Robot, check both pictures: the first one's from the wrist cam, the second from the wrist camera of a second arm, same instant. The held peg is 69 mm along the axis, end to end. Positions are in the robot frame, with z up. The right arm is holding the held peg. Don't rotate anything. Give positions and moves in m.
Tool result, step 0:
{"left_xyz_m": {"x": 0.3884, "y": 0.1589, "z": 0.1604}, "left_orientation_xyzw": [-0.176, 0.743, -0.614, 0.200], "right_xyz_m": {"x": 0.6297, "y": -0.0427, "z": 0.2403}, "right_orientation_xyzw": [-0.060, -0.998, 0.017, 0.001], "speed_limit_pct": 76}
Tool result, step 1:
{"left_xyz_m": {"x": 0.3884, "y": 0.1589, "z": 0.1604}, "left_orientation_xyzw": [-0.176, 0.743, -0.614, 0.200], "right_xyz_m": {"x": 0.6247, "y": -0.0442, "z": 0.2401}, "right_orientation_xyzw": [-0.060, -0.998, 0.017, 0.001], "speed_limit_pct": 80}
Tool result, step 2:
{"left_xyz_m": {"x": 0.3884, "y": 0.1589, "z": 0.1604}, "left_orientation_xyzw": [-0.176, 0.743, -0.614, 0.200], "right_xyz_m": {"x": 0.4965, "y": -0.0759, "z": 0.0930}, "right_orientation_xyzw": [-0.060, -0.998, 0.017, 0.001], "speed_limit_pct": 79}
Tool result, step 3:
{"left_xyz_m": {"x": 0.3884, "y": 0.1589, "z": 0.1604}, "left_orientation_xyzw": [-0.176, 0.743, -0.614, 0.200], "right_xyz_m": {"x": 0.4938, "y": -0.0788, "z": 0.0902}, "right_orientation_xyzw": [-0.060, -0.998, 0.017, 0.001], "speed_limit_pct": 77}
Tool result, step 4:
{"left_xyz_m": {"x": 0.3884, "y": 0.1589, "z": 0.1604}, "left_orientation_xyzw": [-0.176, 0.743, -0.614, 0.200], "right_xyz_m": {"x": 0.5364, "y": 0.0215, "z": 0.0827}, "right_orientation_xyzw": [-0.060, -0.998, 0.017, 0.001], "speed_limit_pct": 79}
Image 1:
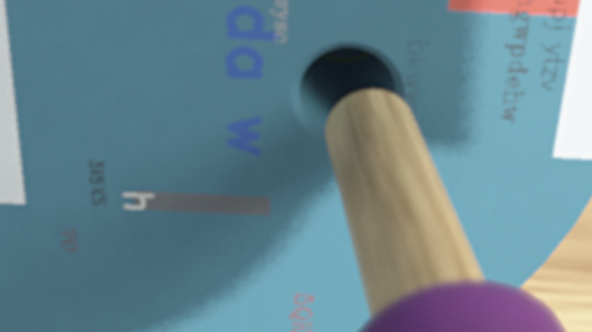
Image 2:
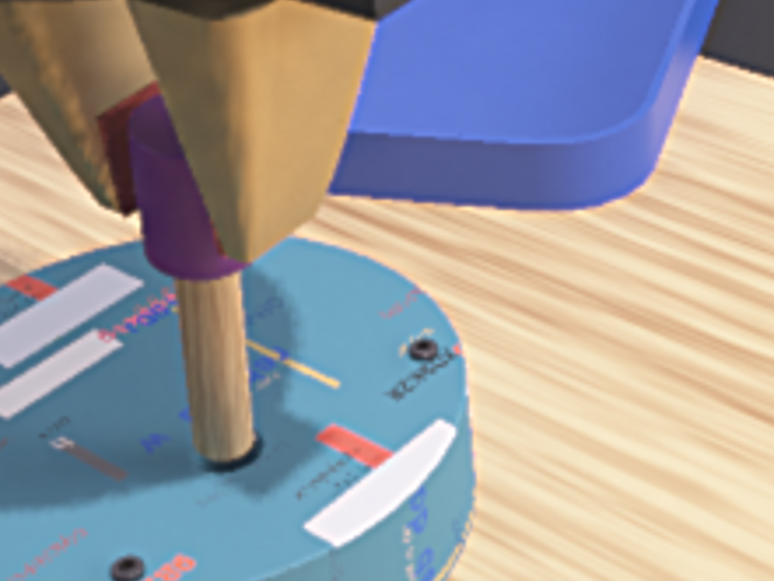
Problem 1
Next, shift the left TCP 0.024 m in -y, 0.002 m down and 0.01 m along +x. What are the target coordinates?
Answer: {"x": 0.3984, "y": 0.1349, "z": 0.1584}
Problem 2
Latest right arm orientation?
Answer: [-0.060, -0.998, 0.017, 0.001]
